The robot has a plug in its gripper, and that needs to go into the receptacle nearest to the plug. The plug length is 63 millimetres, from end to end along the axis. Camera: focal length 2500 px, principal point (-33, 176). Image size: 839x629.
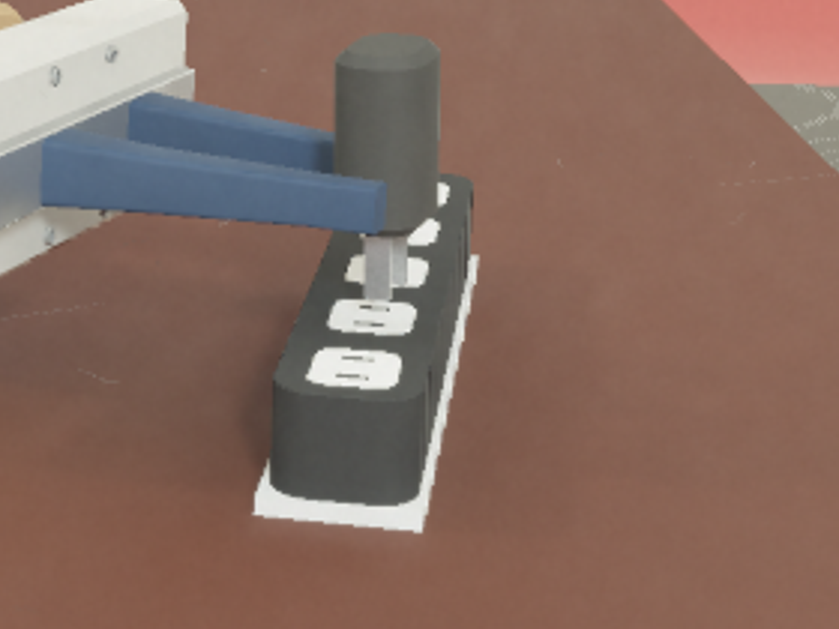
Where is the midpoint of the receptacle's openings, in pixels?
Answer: (371, 315)
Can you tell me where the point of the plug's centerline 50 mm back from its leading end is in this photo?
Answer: (387, 96)
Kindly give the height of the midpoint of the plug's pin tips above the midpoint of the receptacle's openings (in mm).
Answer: 6.5 mm
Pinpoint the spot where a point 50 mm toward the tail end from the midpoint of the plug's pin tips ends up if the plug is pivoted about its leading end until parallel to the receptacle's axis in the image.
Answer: (395, 95)
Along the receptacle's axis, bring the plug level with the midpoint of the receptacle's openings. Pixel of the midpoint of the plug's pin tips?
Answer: (384, 317)
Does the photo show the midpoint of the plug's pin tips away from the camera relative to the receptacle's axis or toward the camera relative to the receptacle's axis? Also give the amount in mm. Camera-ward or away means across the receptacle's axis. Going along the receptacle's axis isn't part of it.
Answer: Unclear from this view: somewhere between 4.0 mm toward and 7.0 mm away. A closer look or another angle would help.
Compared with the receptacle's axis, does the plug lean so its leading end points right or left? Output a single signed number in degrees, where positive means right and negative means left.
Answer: 2.0
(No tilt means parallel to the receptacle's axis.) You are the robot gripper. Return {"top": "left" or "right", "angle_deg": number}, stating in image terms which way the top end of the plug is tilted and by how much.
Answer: {"top": "left", "angle_deg": 2.0}
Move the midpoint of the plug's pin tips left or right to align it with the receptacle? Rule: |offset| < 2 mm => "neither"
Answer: left
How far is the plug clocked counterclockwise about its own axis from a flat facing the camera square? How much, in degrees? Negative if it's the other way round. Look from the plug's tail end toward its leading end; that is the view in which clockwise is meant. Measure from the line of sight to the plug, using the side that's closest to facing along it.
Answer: -18.4
